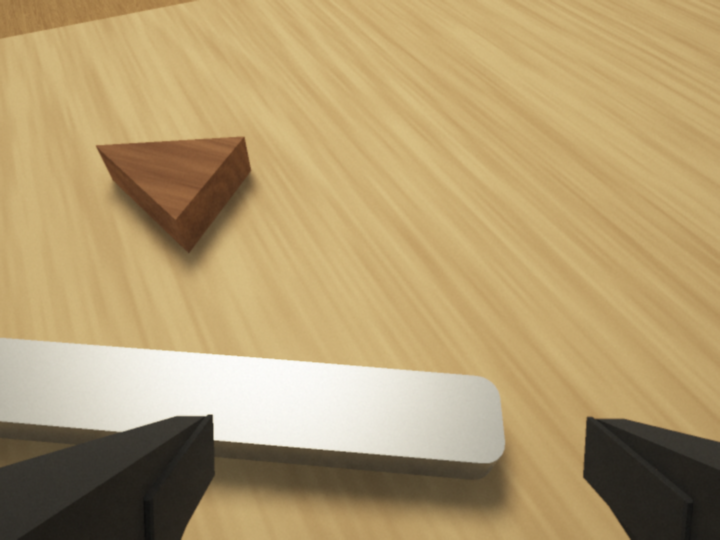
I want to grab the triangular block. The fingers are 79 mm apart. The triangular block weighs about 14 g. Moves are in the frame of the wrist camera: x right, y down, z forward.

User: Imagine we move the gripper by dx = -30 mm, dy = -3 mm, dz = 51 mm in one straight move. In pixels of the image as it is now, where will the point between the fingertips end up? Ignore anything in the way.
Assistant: (291, 377)

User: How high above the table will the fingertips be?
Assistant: -5 mm

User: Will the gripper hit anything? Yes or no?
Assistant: Yes
